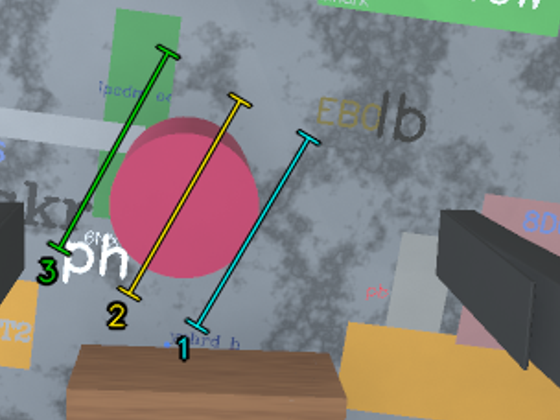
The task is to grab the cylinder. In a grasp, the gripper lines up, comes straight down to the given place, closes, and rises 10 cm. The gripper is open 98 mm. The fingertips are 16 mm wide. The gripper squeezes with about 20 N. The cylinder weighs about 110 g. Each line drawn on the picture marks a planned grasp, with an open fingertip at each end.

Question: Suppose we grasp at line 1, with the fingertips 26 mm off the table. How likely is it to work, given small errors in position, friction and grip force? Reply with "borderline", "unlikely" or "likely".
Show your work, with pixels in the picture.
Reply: Open fingertips: (197, 326) and (308, 137)
Way in: clear.
The fingers overlap it by 14 mm from their tips.
They meet a corner or a slope.
That's too steep for friction to hold.
Answer: unlikely
